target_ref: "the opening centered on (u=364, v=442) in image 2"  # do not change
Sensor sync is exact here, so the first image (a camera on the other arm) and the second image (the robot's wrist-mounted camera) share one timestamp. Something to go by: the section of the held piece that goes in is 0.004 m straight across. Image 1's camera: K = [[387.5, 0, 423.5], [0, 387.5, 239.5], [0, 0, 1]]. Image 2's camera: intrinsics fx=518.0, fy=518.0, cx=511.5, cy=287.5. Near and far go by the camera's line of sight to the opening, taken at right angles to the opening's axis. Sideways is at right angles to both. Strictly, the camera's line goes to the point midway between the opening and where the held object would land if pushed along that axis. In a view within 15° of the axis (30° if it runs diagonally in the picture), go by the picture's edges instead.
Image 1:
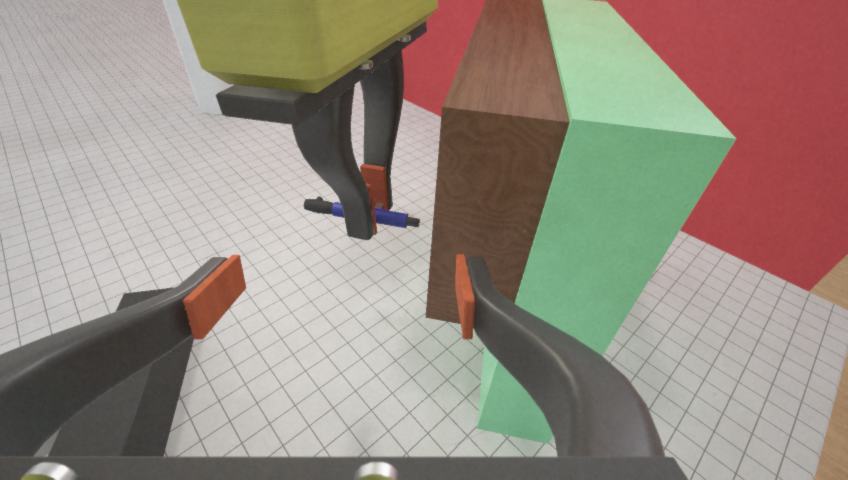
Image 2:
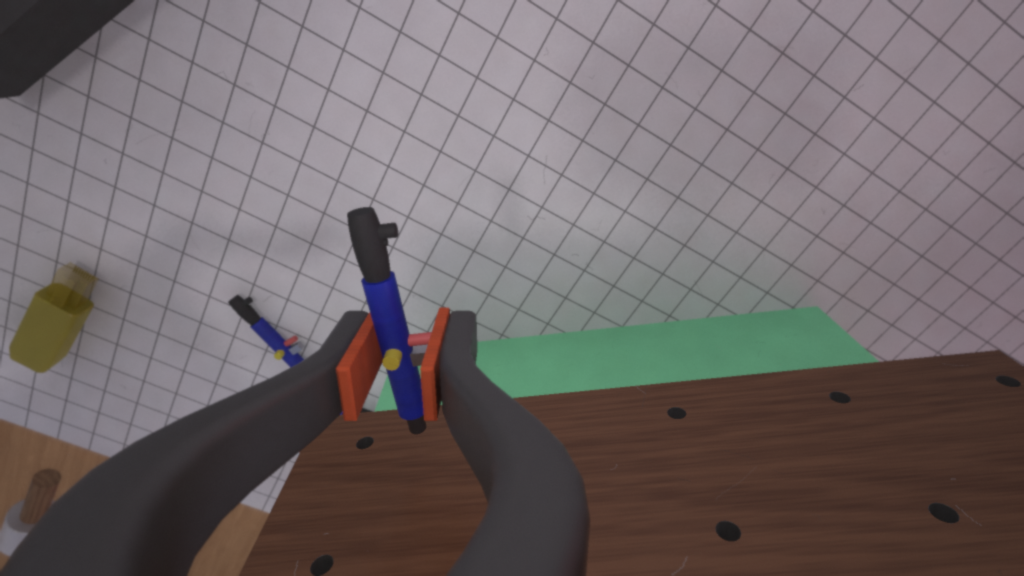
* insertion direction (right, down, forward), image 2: [0.12, 0.89, 0.44]
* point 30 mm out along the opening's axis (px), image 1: (365, 256)
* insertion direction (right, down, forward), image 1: [0.98, 0.16, -0.11]
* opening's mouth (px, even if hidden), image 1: (434, 268)

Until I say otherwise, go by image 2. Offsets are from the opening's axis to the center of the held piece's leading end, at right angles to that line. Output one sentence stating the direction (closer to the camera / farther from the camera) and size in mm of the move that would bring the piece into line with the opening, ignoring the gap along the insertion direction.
Move it 15 mm farther from the camera.

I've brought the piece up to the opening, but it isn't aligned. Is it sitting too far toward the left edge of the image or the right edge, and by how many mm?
The right edge, 13 mm

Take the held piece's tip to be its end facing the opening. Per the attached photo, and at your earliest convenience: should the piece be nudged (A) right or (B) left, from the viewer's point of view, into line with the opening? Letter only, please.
B
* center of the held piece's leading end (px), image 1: (419, 223)
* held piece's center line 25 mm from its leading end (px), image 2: (393, 337)

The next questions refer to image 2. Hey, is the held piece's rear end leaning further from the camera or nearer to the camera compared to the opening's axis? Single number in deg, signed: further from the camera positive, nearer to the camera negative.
-0.7

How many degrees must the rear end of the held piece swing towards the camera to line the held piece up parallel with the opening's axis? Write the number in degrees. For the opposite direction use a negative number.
-0.7
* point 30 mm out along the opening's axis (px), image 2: (332, 343)
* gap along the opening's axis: 10 mm
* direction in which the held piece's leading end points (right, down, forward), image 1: [0.98, 0.17, -0.11]
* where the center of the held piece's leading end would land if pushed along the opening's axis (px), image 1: (442, 226)

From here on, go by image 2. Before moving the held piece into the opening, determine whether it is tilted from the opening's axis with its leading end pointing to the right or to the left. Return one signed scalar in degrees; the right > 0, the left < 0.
0.3
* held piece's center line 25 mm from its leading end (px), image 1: (364, 213)
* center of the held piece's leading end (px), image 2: (418, 428)
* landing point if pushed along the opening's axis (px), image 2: (426, 461)

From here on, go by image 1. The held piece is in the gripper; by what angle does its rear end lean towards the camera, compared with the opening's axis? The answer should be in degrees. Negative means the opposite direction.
0.5
